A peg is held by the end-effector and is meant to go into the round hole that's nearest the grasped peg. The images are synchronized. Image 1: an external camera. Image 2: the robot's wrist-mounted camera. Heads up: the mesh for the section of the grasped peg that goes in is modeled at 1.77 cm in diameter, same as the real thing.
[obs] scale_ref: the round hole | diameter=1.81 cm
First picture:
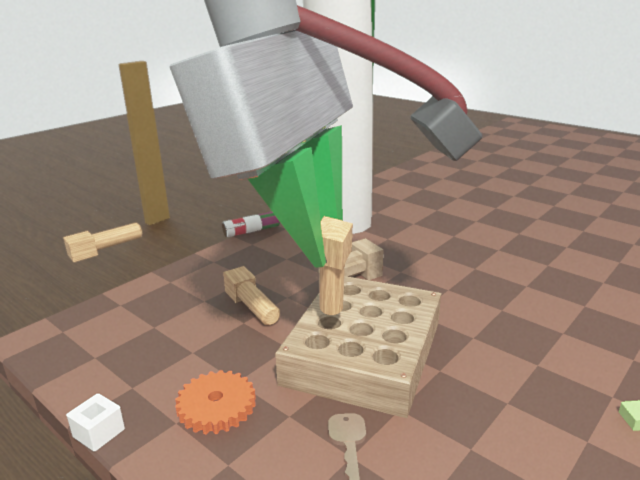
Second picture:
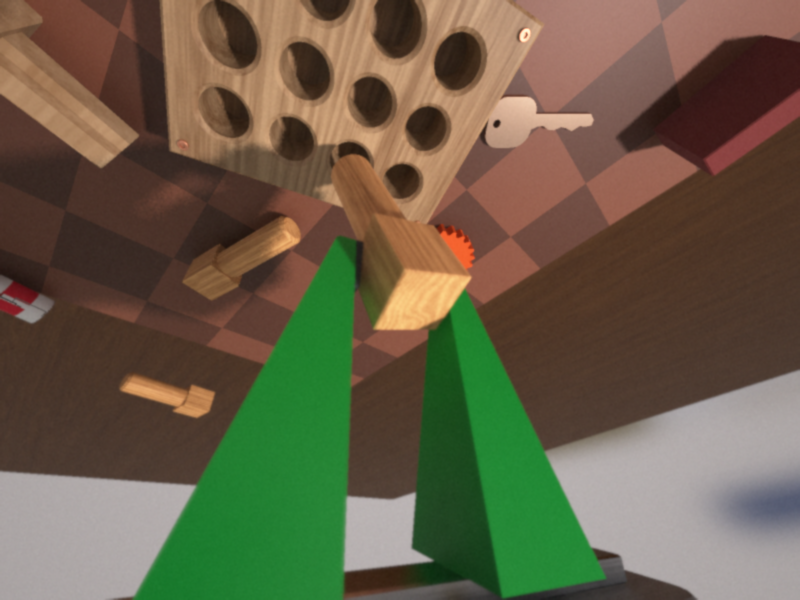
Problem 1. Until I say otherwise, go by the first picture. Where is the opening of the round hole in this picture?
(329, 321)
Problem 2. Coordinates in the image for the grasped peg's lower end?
(331, 308)
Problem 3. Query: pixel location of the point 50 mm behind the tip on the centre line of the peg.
(332, 259)
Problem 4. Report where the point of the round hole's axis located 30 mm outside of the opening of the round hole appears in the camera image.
(329, 287)
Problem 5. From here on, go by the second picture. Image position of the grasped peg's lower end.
(351, 174)
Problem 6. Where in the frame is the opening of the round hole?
(350, 164)
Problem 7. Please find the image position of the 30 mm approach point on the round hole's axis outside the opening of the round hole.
(349, 199)
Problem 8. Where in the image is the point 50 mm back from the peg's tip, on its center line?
(389, 243)
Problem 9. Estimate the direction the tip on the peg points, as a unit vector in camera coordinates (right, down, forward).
[-0.34, -0.70, 0.63]
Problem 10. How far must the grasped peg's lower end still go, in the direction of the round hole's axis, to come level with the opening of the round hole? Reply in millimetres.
12.3 mm
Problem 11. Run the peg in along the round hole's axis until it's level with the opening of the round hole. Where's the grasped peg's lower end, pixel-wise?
(351, 160)
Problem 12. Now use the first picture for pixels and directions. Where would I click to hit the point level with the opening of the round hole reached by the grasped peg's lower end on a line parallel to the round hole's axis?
(331, 321)
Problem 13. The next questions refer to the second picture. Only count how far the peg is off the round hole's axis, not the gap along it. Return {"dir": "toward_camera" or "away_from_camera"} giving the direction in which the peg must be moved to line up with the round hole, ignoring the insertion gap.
{"dir": "away_from_camera"}
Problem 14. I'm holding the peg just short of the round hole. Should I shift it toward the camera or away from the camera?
I should shift it away from the camera.
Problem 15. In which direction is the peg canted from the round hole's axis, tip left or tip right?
Left
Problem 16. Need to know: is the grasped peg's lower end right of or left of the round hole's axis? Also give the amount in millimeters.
Right, 0.5 mm
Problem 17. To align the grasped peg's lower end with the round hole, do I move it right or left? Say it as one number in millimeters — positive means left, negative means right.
0.5
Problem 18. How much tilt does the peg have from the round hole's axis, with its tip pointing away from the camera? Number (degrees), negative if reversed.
2
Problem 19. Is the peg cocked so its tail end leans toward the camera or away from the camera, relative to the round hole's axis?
Toward
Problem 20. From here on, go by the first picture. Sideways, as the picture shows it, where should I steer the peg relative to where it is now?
Further left
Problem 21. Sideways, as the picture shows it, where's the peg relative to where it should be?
Too far right
